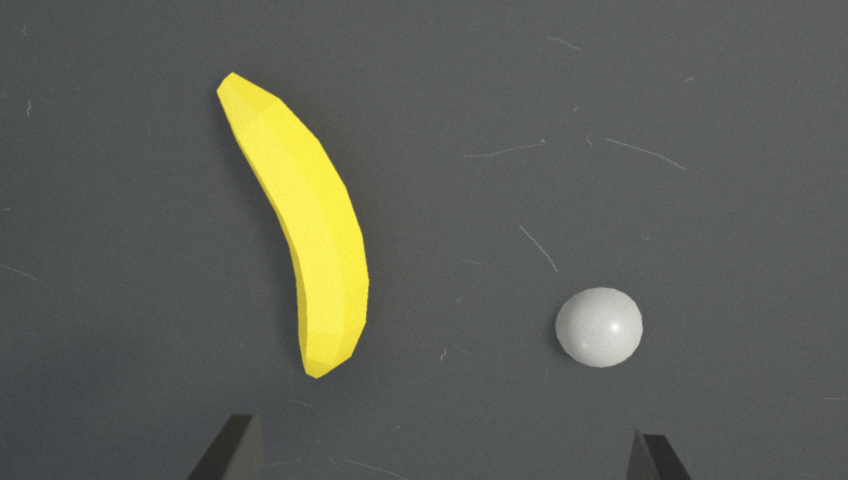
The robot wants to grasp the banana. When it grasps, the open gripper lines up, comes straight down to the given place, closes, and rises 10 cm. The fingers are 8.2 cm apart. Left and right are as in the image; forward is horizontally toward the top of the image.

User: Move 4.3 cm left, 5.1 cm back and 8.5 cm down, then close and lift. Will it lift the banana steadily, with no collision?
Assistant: No.

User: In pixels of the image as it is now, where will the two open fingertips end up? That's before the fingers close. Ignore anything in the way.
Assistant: [237, 380] and [441, 390]

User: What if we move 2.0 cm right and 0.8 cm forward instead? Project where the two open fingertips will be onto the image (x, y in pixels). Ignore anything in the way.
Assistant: [350, 409] and [733, 428]

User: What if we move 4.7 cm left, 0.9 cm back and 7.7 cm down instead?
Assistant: [204, 299] and [431, 307]
